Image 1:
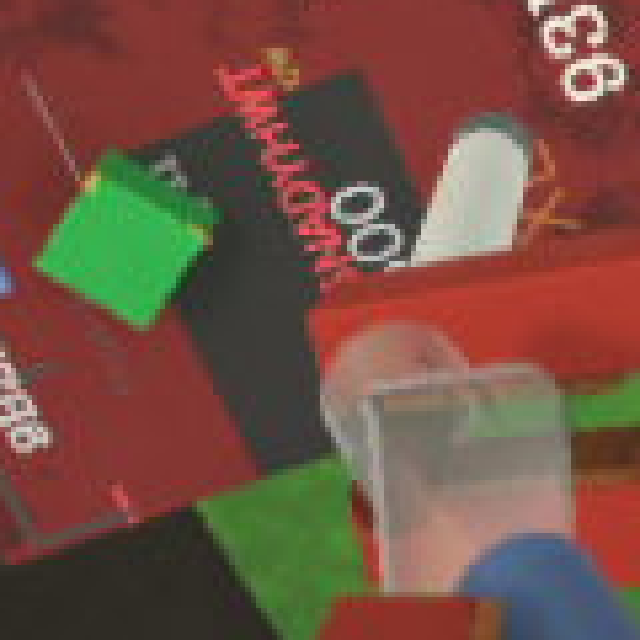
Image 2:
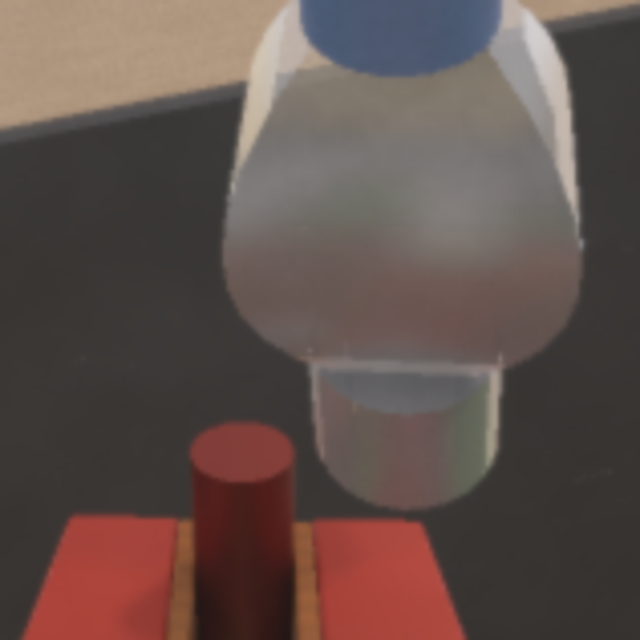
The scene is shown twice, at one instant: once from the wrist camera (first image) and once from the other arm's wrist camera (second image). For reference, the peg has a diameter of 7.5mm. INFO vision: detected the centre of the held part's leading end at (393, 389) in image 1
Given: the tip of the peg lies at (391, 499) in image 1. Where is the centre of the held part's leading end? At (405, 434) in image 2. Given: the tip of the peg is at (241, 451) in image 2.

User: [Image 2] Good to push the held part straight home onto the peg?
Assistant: Not yet. Swing the held part's tail end 3 degrees right and 21 degrees to the far side, pivoting on its leading end. Move the held part 11.6 mm left and 2.4 mm to the far side. Then slide it straight on.
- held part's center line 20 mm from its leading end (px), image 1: (456, 492)
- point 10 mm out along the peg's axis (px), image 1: (375, 555)
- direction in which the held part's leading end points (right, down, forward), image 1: [-0.34, -0.24, 0.91]
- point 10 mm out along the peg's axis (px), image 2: (240, 331)
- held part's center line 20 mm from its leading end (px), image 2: (403, 237)
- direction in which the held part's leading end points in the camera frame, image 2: [0.10, 0.73, 0.67]
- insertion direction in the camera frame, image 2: [0.02, 0.93, 0.38]
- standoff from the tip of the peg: 3.4 mm
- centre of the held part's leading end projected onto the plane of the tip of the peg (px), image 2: (404, 475)
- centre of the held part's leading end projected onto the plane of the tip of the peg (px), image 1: (398, 373)
